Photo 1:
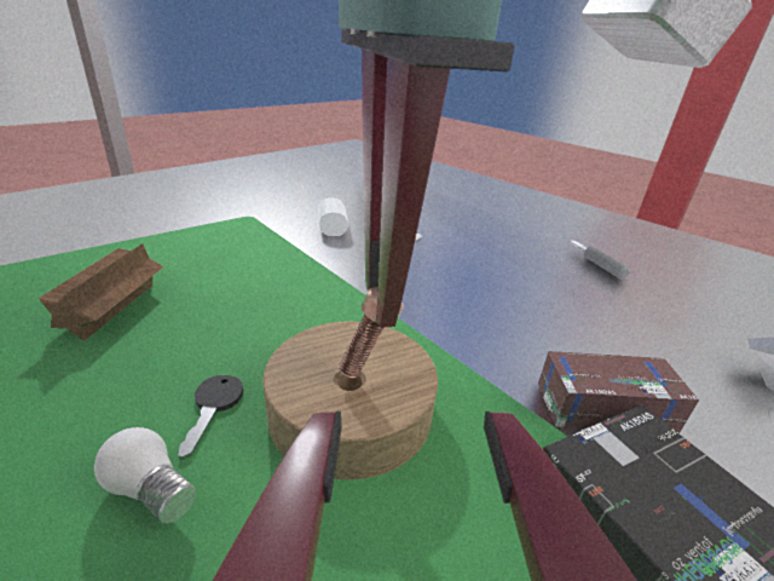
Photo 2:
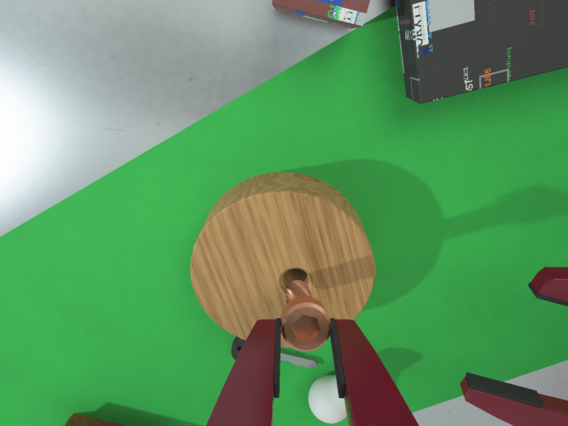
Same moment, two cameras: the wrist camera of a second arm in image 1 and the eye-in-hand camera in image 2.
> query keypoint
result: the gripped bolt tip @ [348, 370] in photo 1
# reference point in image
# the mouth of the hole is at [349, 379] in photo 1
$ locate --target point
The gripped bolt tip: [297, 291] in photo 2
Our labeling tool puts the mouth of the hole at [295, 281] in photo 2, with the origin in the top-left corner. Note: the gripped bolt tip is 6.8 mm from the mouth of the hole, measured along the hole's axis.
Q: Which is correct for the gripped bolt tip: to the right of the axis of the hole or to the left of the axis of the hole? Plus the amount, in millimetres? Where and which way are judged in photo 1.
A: Left, 0.8 mm

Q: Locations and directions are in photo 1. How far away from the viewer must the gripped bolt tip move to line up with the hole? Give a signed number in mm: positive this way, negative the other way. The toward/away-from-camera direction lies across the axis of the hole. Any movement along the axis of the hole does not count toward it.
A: +0.6

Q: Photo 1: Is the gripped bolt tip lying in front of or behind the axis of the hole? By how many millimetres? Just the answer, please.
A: In front, 0.6 mm

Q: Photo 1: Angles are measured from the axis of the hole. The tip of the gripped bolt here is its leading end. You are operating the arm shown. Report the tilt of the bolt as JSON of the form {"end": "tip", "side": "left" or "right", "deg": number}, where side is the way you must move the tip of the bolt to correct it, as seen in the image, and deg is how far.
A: {"end": "tip", "side": "right", "deg": 21}

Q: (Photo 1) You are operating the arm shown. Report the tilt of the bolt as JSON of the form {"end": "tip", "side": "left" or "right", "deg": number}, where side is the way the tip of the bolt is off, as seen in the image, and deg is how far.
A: {"end": "tip", "side": "left", "deg": 21}

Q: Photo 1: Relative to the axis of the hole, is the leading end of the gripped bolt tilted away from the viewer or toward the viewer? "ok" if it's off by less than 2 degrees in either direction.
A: ok
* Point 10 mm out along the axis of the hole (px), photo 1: [350, 364]
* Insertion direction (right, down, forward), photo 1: [-0.07, 0.86, 0.51]
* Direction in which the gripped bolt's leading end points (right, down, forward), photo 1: [-0.41, 0.79, 0.45]
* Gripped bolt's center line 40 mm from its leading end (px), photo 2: [304, 320]
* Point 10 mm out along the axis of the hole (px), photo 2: [296, 293]
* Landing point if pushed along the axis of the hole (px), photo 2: [296, 283]
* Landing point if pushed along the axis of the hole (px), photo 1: [348, 380]

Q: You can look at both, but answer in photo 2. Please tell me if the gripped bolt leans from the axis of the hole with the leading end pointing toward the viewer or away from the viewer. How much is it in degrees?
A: Away, 20 degrees

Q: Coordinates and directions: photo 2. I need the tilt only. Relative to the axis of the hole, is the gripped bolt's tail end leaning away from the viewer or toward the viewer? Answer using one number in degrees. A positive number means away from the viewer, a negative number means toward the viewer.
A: -20
